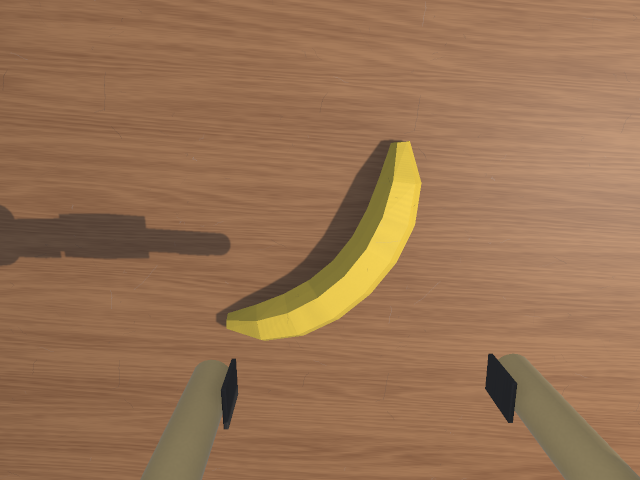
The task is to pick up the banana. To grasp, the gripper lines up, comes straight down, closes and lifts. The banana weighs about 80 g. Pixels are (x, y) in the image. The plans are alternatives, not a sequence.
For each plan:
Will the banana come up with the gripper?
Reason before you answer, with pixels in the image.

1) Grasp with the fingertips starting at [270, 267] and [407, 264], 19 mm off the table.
Way in: clear.
The fingers overlap it by 9 mm from their tips.
They meet a corner or a slope.
That's too steep for friction to hold.
Answer: No

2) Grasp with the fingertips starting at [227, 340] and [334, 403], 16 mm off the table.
Way in: clear.
Between the pads: nothing. They close 3 mm short of it.
Answer: No
